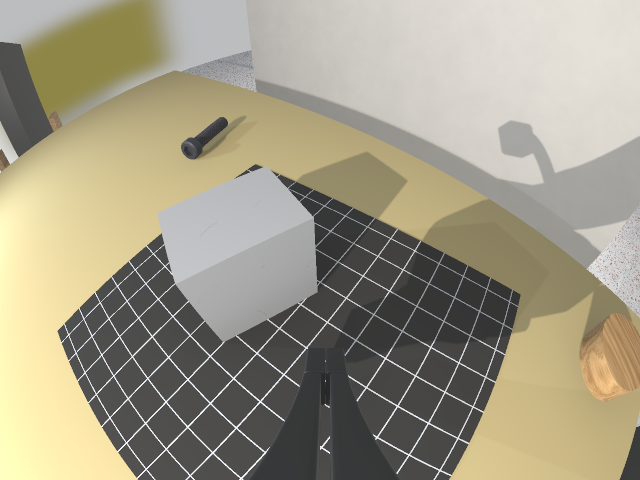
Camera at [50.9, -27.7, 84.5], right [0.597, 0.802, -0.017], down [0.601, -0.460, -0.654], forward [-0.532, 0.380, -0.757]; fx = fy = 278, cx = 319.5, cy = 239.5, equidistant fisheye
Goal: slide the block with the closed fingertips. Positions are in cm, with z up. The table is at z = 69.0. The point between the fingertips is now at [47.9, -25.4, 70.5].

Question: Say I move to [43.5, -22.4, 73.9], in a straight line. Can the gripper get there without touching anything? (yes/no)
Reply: no
